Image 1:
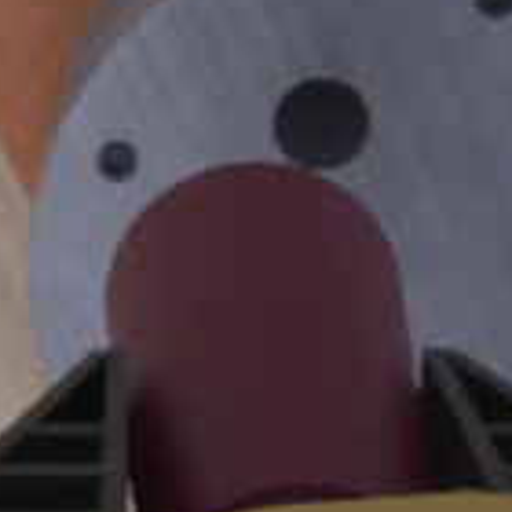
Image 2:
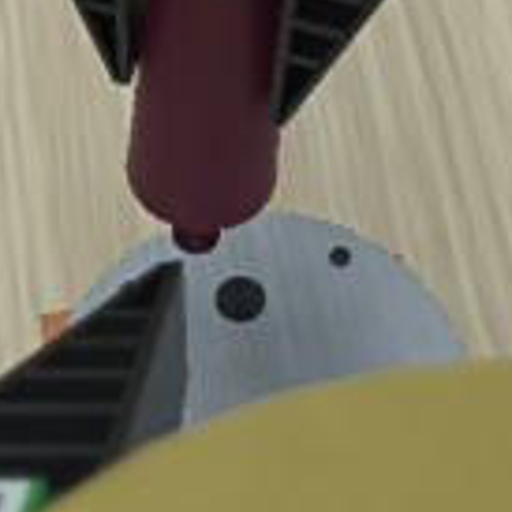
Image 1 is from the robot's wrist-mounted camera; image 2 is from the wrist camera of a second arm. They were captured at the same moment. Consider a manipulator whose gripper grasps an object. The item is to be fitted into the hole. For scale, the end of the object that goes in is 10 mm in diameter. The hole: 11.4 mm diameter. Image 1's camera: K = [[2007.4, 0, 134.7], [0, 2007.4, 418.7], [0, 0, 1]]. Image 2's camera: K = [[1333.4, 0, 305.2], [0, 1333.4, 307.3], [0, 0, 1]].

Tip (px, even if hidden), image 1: (241, 225)
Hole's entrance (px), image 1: (321, 125)
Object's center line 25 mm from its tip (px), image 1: (254, 312)
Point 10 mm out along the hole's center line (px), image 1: (323, 156)
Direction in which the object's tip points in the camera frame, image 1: [0.00, -0.41, 0.91]
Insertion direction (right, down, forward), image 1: [0.06, -0.48, 0.88]
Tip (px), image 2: (195, 235)
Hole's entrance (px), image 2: (240, 299)
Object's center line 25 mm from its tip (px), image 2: (202, 162)
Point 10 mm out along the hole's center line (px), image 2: (240, 278)
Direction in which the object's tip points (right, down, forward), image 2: [-0.12, 0.49, 0.86]
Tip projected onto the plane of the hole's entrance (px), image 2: (199, 295)
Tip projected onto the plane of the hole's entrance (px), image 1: (244, 135)
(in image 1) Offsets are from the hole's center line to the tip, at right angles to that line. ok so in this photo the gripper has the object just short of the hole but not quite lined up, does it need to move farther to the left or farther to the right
farther to the right
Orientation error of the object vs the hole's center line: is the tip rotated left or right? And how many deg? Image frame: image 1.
4° left
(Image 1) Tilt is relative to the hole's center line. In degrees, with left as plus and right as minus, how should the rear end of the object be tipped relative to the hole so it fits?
+4°
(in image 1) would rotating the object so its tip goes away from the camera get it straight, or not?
no
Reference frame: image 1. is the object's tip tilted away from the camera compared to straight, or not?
yes
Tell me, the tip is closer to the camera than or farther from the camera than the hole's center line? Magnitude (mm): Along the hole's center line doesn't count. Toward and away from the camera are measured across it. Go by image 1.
1.0 mm farther
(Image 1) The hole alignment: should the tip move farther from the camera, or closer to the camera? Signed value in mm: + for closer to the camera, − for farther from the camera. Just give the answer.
+1.0
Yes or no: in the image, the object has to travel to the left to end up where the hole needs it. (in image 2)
No
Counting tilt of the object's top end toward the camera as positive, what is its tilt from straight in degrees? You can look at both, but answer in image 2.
-3°
